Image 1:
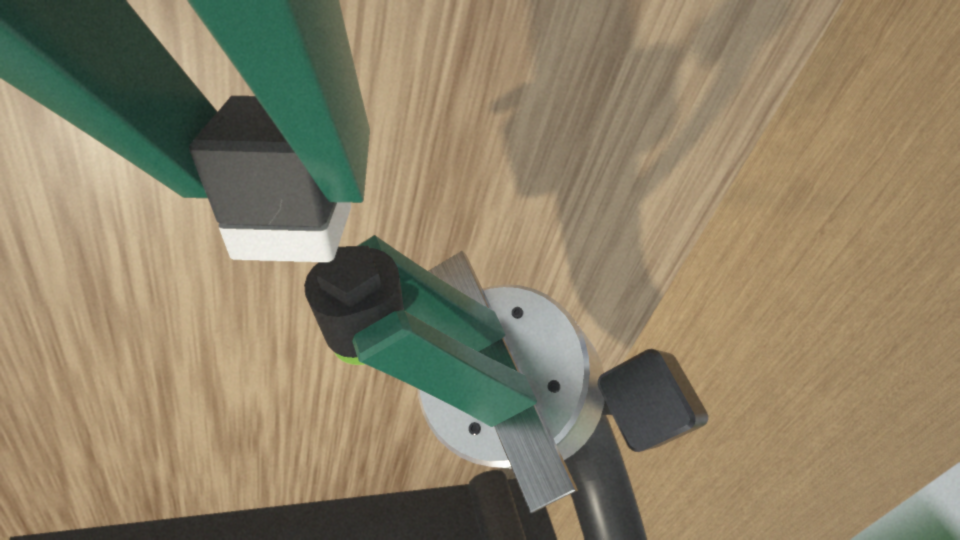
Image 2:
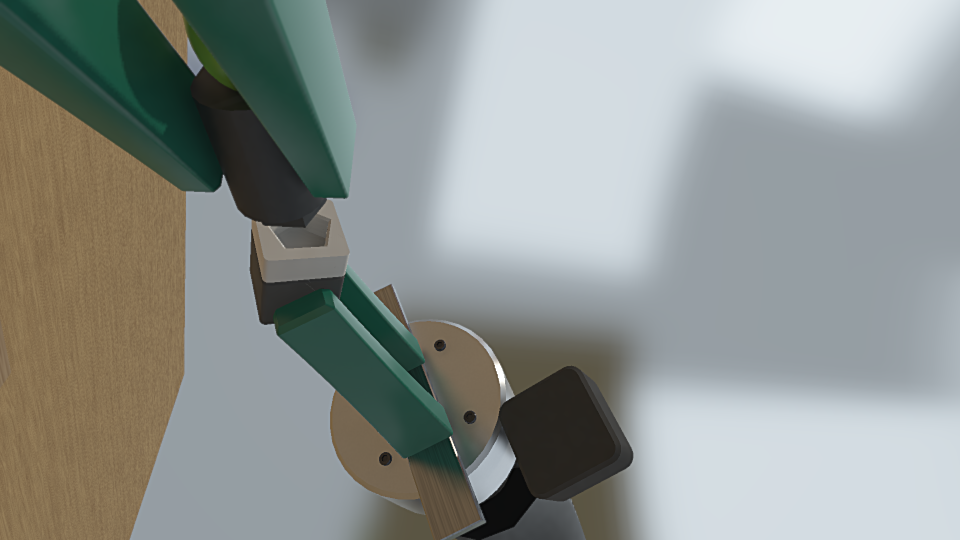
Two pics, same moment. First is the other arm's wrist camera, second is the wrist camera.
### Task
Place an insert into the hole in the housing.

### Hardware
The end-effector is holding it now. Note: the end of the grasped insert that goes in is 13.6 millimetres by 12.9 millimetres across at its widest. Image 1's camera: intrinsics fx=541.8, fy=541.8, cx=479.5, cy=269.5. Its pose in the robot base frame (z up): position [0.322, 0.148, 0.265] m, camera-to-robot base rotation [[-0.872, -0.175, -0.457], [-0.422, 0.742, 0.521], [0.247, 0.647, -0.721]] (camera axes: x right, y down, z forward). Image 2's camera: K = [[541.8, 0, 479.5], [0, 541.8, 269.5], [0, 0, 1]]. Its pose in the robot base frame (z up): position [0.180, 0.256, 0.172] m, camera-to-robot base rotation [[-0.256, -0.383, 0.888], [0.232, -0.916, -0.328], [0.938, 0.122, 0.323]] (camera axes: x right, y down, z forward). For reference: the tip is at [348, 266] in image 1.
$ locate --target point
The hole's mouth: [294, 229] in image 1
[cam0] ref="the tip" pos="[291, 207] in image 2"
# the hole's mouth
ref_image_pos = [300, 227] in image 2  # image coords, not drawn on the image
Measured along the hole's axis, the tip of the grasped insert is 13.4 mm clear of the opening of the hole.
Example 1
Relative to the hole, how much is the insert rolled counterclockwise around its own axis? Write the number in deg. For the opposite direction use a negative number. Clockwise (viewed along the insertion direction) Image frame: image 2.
-24

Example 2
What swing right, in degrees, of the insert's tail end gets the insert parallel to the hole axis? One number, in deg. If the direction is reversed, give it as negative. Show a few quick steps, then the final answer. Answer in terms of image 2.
Tip at [291, 207]
10 mm back along its center line: [280, 168]
If it were straight, that would be at [296, 168]
The difference has a component of 15.7 px left
At about 5.6 px/mm, that's 15.7 / 5.6 = 2.8 mm
Its tail end leans asin(2.8 / 10) = 16° that way, so its tip points right
Answer: +16

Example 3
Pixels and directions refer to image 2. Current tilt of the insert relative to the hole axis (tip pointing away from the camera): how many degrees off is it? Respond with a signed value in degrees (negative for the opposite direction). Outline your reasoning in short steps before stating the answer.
Tip at [291, 207]
10 mm back along its center line: [280, 168]
If it were straight, that would be at [296, 168]
The difference has a component of 1.0 px towards the camera
At about 3.22 px/mm, that's 1.0 / 3.22 = 0.3 mm
Its tail end leans asin(0.3 / 10) = 2° that way, so its tip points away from the camera
Answer: +2

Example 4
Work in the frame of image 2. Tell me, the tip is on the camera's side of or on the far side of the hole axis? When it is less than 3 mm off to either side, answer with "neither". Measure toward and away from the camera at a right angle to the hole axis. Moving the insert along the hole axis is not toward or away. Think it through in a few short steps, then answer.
Image 2: tip at [291, 207], hole at [300, 227]
Image 1: tip at [348, 266], hole at [294, 229]
Let g be the gap along the axis, d the offset away from image 2's camera, and s the offset to the right in image 2
s ≈ -2.3 mm
In image 2 it looks 3.7 mm out along the axis: 0.73 g + 0.68 d + 0.01 s = 3.7
In image 1 it looks 9.1 mm across the axis (right is positive): -0.99 d - 0.16 s = 9.1
Solving: g = 13.3 mm, d = -8.8 mm
Answer: camera's side

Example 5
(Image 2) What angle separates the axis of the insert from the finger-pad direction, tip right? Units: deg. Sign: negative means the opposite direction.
0

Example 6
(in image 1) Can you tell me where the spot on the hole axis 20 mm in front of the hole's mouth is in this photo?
[312, 300]

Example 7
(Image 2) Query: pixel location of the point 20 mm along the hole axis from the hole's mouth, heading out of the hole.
[309, 157]

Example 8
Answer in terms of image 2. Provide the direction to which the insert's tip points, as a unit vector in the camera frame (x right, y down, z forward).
[-0.04, 0.65, 0.76]

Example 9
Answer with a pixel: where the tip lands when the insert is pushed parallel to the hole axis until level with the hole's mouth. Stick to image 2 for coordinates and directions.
[287, 253]

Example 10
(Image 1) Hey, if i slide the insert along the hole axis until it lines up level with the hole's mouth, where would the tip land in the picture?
[339, 217]

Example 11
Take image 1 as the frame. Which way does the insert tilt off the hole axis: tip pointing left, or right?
left

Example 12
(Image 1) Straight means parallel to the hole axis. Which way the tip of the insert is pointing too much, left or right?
It points too much to the left.
